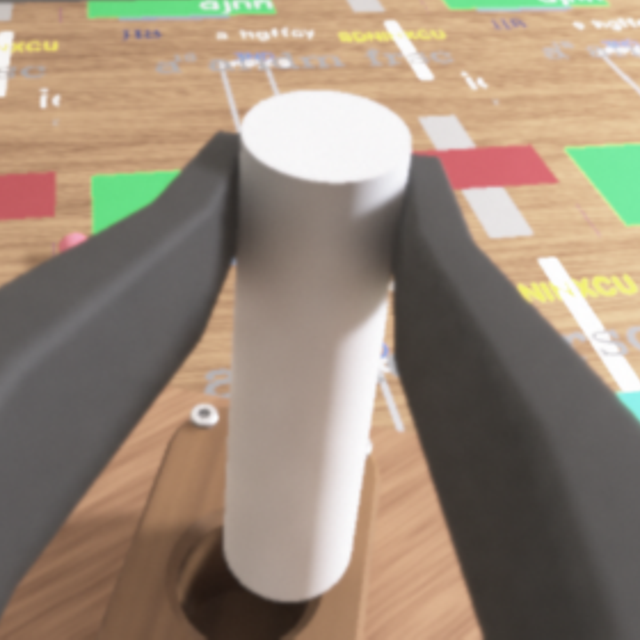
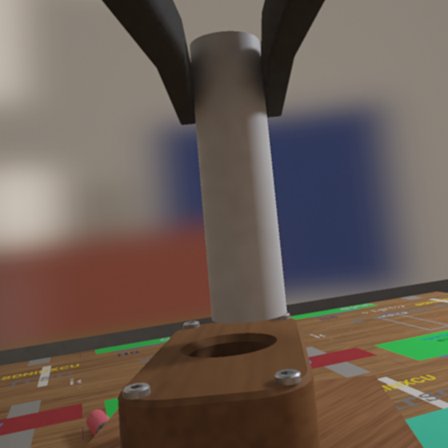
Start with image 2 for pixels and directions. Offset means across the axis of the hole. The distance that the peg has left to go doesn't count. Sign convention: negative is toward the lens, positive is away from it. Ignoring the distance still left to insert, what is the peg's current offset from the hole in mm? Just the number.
2.6
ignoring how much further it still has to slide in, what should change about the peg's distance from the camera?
make it closer
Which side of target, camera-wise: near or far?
Far.
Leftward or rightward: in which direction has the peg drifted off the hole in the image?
Rightward
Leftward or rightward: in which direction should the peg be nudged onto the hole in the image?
Leftward
